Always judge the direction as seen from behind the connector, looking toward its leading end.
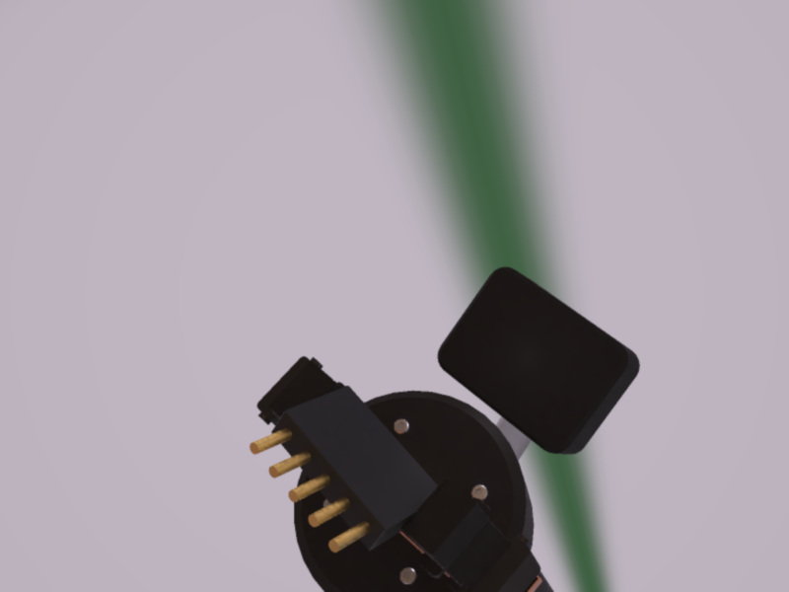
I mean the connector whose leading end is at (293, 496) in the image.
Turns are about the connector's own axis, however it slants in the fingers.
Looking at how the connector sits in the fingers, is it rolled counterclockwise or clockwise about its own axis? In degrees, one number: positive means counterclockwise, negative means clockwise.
10

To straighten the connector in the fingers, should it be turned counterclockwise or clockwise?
Clockwise
